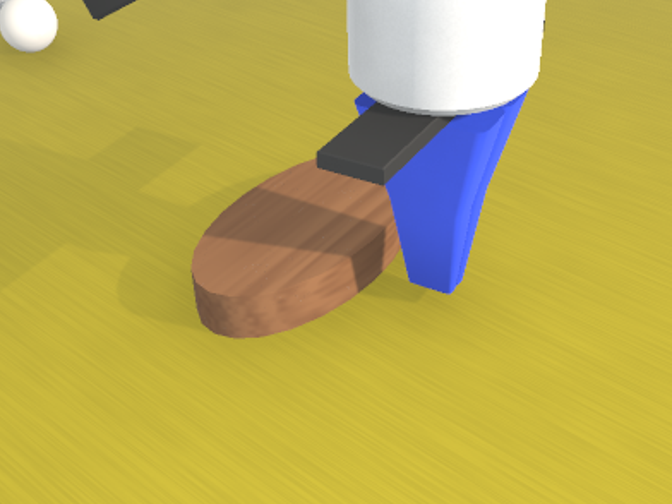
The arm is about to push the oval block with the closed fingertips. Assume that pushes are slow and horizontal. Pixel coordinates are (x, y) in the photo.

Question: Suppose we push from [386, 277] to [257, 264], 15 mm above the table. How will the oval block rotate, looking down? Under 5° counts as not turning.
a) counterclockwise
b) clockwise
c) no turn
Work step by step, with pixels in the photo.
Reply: In the photo, it goes mostly left.
The center of mass is at [307, 236]. Projected to the push's height, it's at [307, 224].
The push's line passes below the center of mass.
Pushing left, below the center of mass, turns it clockwise.
Answer: b
